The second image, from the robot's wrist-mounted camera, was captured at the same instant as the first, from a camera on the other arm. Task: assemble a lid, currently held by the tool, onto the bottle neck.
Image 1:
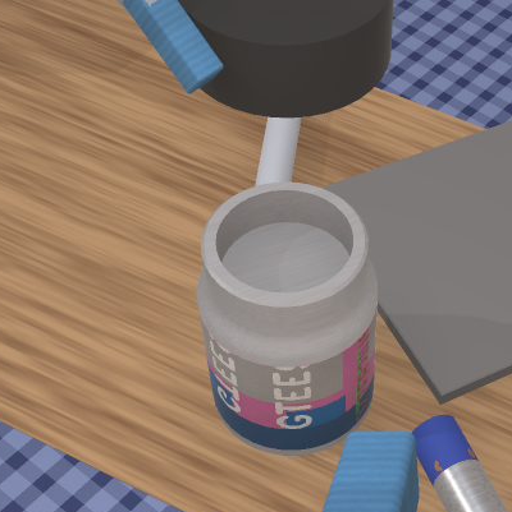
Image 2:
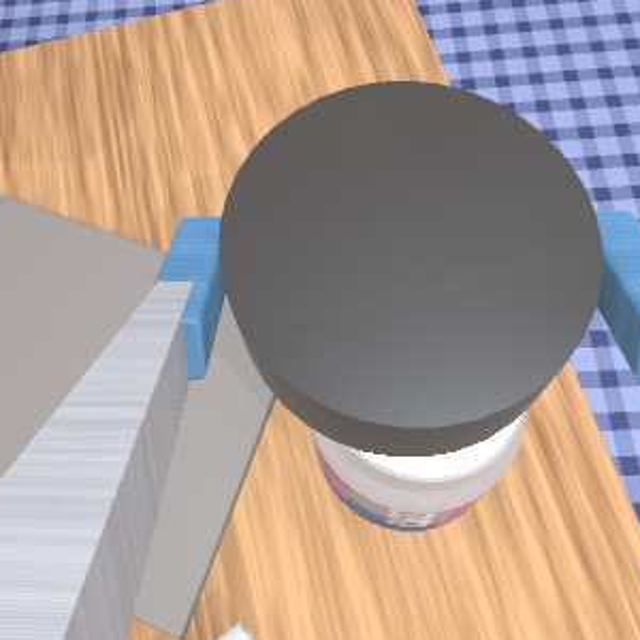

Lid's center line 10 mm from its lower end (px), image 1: (285, 16)
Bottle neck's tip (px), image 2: (420, 369)
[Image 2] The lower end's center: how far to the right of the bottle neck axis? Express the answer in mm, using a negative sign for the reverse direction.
-7.6
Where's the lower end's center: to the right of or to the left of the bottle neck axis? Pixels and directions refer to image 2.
Left
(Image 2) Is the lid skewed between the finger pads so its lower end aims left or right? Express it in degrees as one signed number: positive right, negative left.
0
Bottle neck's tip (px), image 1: (285, 239)
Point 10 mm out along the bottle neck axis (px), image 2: (423, 357)
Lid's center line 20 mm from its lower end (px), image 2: (403, 241)
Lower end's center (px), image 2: (397, 289)
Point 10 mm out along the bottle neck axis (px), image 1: (283, 217)
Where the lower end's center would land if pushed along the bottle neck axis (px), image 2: (384, 386)
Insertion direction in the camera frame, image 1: [-0.05, 0.57, 0.82]
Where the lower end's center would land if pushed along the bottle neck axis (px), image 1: (295, 217)
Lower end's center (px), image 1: (287, 47)
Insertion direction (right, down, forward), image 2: [0.11, 0.49, 0.86]
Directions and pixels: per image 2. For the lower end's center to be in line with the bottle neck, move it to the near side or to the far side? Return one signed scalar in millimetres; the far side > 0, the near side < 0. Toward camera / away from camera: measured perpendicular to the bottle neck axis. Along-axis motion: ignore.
6.3
